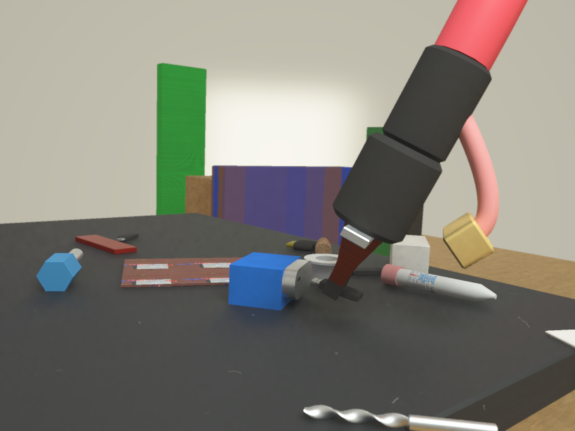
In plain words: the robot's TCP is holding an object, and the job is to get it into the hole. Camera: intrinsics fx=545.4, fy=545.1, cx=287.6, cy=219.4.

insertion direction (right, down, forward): [-0.96, -0.07, 0.27]
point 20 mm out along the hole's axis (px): x=324, y=281
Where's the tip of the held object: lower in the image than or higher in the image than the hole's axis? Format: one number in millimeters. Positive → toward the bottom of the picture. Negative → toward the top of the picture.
-0.5
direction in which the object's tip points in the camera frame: [-0.88, -0.29, 0.37]
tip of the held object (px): x=313, y=279
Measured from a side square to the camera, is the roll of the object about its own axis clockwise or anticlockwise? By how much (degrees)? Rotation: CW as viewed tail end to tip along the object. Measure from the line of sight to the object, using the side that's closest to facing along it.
Can't tell exactly from this view: probably between 20.0° clockwise and 22.0° anticlockwise. A closer look or another angle would help.
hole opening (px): x=298, y=279
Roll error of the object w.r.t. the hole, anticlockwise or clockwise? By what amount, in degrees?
Hard to tell from this view: somewhere between 23.0° clockwise and 19.0° anticlockwise. A closer look or another angle would help.
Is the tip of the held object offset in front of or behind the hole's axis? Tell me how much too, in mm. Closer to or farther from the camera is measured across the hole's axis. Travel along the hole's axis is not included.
Hard to tell from this view: probably between 10.0 mm in front and 4.0 mm behind. I'd look again from closer, or from another side.
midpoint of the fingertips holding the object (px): x=331, y=292
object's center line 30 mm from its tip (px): x=350, y=293
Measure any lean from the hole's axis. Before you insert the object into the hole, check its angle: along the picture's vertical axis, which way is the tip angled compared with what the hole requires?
Up
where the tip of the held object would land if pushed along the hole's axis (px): x=299, y=278
